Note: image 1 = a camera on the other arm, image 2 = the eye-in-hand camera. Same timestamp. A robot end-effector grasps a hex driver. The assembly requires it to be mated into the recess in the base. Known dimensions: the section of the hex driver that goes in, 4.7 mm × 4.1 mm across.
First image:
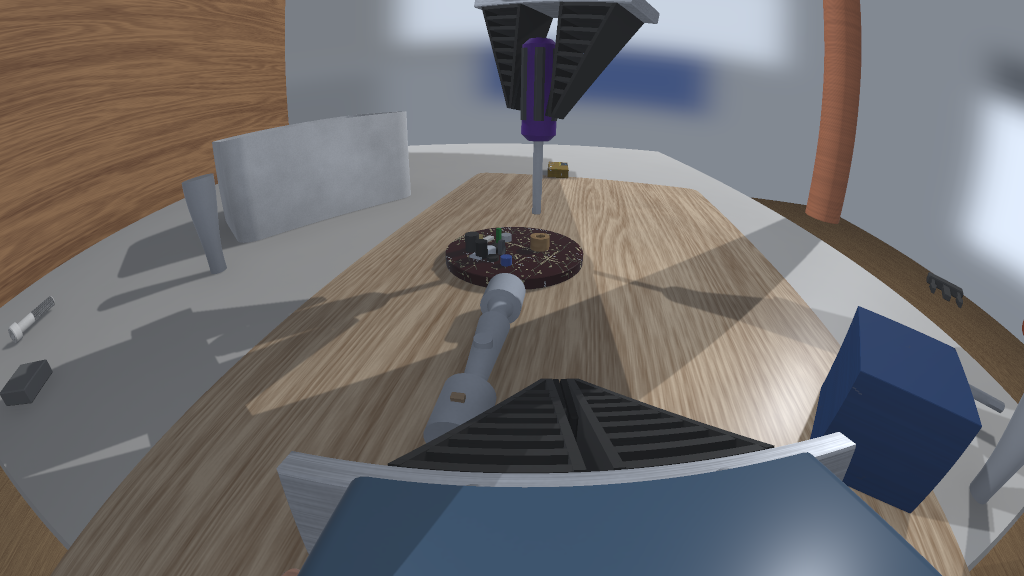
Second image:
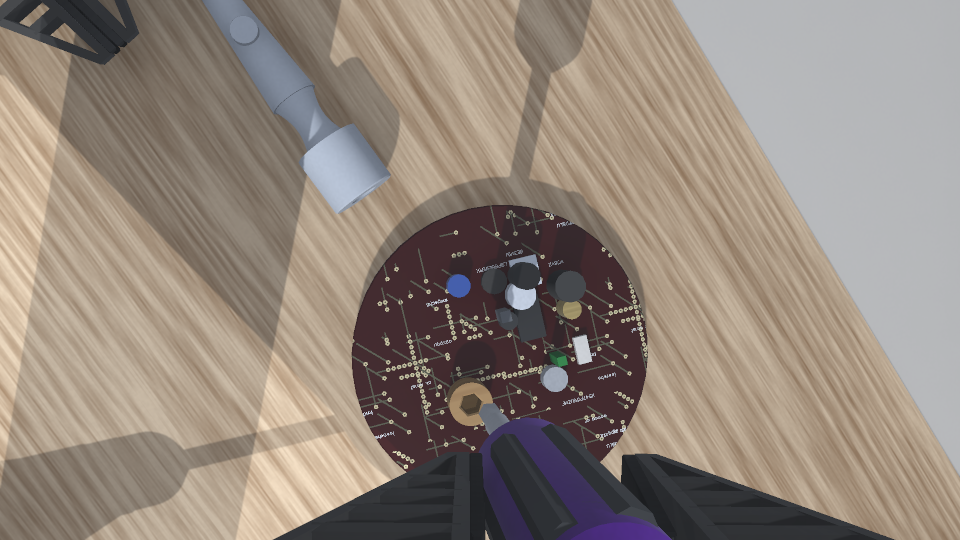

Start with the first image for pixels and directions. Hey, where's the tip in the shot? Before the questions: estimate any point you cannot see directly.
(536, 213)

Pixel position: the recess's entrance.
(540, 236)

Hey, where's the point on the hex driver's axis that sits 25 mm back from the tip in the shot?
(537, 164)

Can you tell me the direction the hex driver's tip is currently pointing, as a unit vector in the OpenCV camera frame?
[-0.01, 0.89, 0.45]

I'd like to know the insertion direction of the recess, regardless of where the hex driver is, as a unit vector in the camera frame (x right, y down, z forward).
[-0.01, 0.89, 0.45]

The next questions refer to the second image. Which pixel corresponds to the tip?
(489, 412)

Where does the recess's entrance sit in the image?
(471, 404)

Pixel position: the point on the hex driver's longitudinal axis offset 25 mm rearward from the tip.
(510, 444)

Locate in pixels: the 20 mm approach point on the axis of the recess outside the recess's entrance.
(483, 425)

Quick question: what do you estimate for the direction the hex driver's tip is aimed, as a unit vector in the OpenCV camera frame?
[-0.13, -0.03, 0.99]

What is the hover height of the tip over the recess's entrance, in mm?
12 mm

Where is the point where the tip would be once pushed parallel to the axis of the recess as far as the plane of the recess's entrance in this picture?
(481, 401)

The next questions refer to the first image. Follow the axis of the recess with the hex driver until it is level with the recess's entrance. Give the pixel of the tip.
(535, 235)

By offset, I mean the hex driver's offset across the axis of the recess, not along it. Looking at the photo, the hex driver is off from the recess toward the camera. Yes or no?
No

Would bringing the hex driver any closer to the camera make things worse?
No

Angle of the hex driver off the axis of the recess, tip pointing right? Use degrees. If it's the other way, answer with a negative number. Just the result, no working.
0.0

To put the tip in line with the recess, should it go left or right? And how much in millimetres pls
right, 2 mm

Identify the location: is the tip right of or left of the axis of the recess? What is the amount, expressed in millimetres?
left, 2 mm

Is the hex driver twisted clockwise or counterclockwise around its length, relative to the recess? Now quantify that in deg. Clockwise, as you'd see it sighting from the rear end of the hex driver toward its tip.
clockwise, 10.7 degrees
